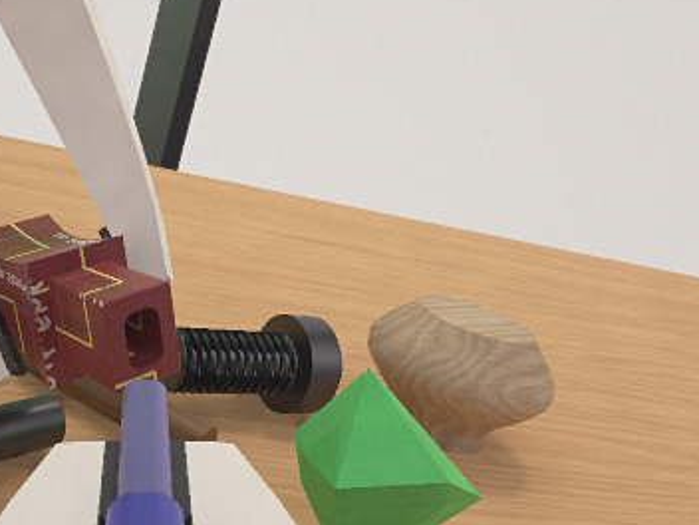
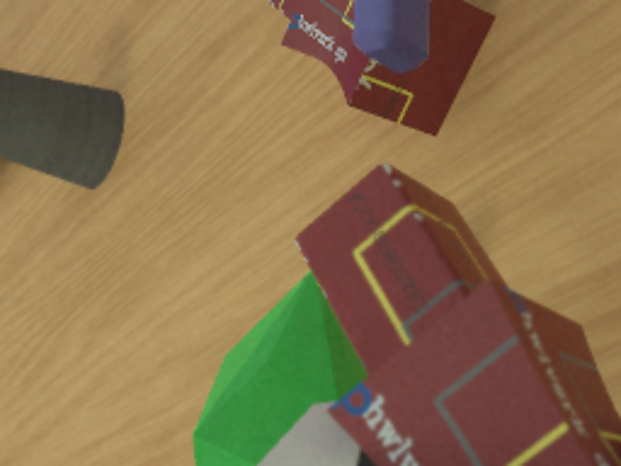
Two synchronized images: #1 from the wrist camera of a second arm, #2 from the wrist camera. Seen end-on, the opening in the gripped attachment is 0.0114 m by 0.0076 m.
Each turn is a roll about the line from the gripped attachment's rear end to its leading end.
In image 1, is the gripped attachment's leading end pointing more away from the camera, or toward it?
toward
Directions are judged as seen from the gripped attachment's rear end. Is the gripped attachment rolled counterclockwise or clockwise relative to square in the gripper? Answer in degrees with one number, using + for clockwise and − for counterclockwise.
-26
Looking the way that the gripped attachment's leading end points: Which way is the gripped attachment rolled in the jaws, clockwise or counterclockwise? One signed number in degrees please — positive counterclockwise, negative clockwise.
26
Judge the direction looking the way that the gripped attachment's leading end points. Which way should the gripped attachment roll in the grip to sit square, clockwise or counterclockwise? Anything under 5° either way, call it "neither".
clockwise
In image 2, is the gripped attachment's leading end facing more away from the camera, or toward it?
away
